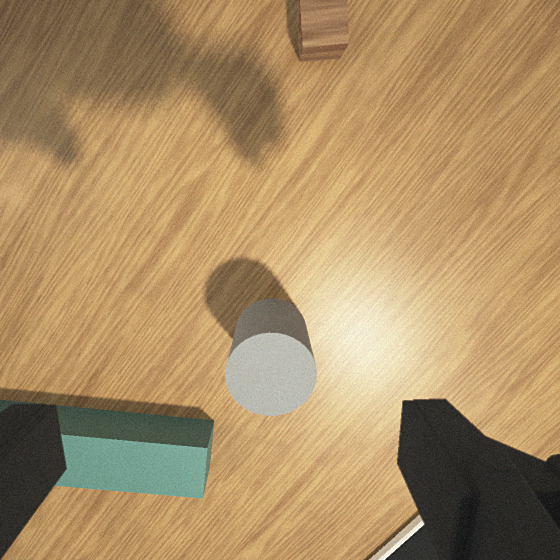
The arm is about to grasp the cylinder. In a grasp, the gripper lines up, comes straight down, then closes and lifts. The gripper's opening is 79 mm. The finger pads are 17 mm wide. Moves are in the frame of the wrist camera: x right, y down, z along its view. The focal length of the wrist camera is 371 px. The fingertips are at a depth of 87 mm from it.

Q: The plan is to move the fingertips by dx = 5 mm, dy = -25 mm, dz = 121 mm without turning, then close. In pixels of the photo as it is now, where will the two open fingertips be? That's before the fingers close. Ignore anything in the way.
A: [197, 300] and [338, 299]

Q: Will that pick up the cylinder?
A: No

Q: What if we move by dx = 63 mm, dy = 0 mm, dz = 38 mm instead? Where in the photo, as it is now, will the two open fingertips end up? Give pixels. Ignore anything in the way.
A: [316, 388] and [548, 385]

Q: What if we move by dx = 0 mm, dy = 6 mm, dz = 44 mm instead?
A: [135, 400] and [359, 397]
